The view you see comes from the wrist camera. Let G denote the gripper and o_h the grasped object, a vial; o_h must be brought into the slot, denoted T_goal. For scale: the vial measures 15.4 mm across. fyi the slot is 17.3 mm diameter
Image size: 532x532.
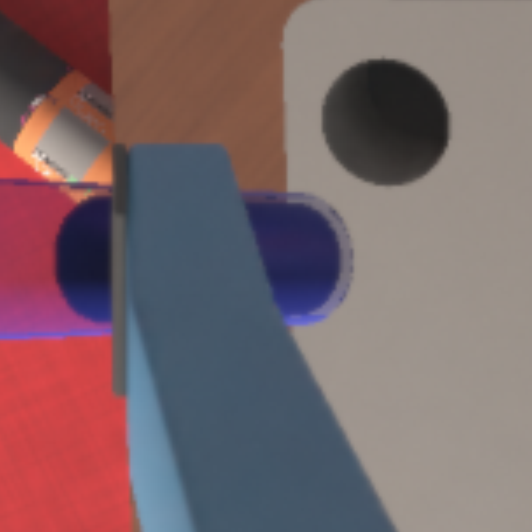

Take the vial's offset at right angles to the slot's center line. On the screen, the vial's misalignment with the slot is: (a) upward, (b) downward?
(b) downward
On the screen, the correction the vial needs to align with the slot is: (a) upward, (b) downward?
(a) upward
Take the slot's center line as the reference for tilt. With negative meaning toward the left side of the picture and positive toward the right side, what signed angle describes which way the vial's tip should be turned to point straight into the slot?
-21°
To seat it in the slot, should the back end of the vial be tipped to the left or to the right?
right
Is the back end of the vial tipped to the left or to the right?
left
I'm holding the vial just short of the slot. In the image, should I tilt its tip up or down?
Up
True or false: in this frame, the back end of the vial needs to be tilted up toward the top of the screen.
False
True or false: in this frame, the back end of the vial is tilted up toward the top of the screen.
True
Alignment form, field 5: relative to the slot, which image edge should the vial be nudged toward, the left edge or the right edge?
Right edge
